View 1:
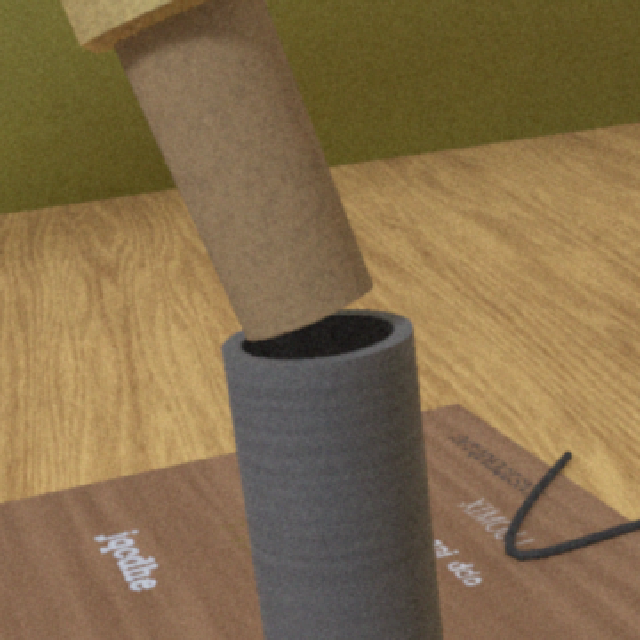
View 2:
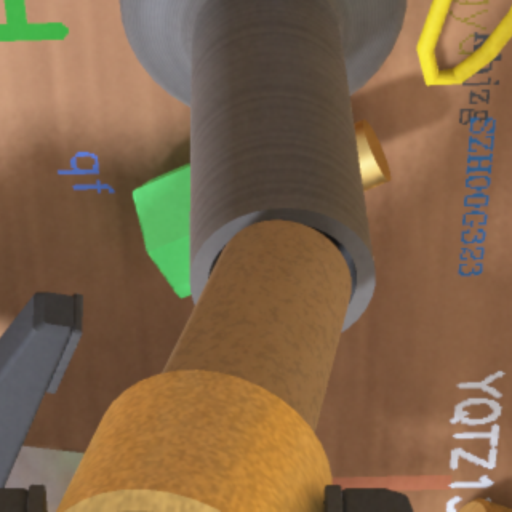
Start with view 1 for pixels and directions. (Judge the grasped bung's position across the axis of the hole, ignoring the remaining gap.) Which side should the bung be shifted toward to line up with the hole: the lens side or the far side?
the lens side
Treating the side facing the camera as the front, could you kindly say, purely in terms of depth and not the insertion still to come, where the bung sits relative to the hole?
Behind it
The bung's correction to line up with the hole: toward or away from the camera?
Toward
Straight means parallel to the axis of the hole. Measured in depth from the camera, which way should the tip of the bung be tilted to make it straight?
Away from the camera
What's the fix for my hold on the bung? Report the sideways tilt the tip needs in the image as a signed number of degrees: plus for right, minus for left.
-16°
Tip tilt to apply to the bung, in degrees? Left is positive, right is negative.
+16°
